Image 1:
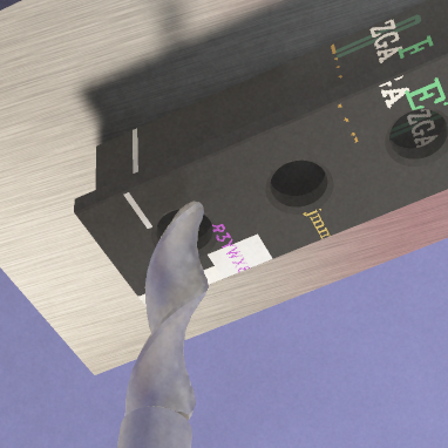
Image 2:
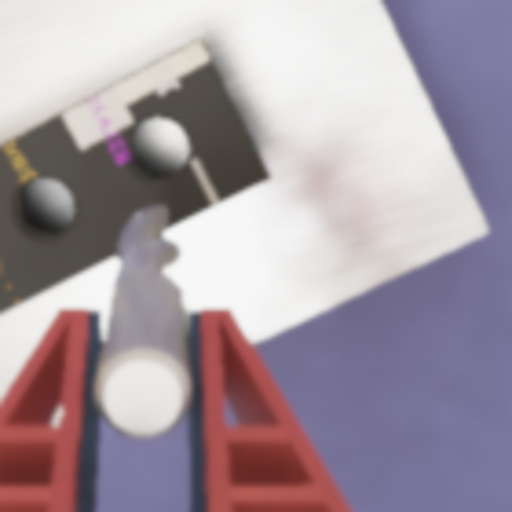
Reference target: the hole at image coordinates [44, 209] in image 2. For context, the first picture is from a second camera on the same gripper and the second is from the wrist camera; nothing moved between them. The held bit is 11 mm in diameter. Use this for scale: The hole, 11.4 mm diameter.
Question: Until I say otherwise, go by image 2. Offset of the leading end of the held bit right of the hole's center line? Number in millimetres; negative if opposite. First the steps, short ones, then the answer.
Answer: Leading end at [151, 231], hole at [44, 209]
Gap along the axis ≈ 12.4 mm
Pushed straight in, it lands at [160, 218]
Its miss has a component of 115.9 px right
Scale that way ≈ 5.11 px/mm
Offset = 115.9 / 5.11 = 22.7 mm
=> +22.7

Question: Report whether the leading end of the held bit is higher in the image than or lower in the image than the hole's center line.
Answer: lower

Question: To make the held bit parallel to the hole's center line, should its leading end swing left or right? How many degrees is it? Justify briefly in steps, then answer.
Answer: Leading end at [151, 231]
50 mm back along its center line: [147, 303]
If it were straight, that would be at [103, 301]
The difference has a component of 44.0 px right
At about 6.83 px/mm, that's 44.0 / 6.83 = 6.4 mm
Its back end leans asin(6.4 / 50) = 7° that way, so its leading end points left
=> 7° right
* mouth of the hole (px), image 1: [299, 187]
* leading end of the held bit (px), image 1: [186, 222]
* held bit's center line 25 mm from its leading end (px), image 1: [173, 314]
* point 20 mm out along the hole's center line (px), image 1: [311, 254]
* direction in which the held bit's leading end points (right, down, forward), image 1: [0.01, -0.72, 0.70]
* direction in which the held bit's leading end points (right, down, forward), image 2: [-0.01, -0.28, 0.96]
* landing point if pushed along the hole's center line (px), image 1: [183, 181]

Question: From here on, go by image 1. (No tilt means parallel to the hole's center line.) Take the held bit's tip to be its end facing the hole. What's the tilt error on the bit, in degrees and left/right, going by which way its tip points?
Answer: 7° right

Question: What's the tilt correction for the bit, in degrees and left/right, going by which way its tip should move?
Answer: 7° left

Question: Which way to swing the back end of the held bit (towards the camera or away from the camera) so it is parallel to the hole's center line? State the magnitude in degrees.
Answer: 1° away

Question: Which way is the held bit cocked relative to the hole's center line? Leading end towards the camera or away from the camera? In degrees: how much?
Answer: 1° away
